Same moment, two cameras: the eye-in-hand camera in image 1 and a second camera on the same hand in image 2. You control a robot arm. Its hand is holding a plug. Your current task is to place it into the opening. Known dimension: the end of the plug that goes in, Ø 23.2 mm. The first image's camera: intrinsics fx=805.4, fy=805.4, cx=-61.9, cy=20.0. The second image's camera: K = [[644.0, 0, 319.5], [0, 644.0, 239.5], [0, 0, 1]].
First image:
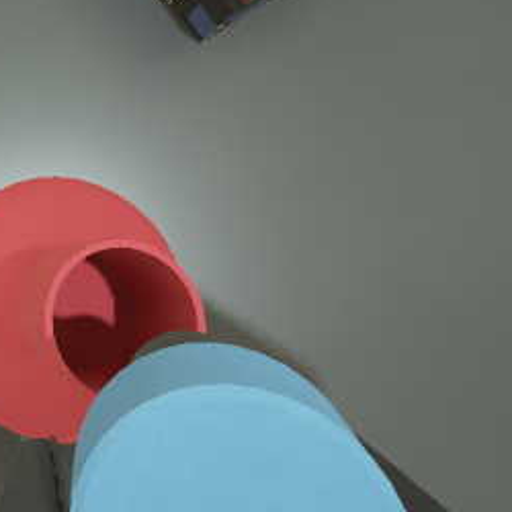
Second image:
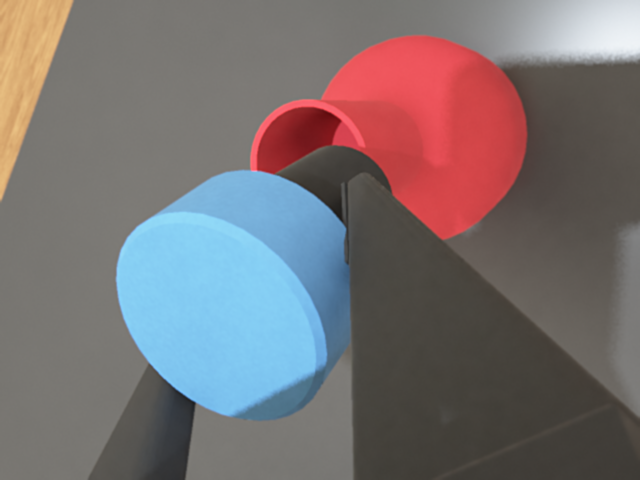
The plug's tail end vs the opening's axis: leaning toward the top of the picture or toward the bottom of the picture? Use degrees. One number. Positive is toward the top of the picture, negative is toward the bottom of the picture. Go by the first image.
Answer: -11
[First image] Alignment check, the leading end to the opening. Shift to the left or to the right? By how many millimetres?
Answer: left, 7.0 mm
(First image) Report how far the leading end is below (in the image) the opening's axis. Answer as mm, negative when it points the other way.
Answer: 10.1
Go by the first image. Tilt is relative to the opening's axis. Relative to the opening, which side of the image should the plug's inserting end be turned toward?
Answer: Left
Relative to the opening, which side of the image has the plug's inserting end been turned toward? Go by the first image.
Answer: Right
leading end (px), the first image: (190, 398)
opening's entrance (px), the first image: (125, 322)
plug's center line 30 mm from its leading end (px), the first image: (217, 492)
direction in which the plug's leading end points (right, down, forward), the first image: [0.20, 0.10, 0.97]
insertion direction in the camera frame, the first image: [0.01, 0.30, 0.95]
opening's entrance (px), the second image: (307, 165)
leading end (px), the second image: (343, 195)
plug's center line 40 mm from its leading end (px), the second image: (230, 308)
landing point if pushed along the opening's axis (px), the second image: (360, 189)
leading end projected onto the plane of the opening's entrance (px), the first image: (173, 389)
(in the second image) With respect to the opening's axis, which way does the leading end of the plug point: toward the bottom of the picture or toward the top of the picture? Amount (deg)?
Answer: up, 14°
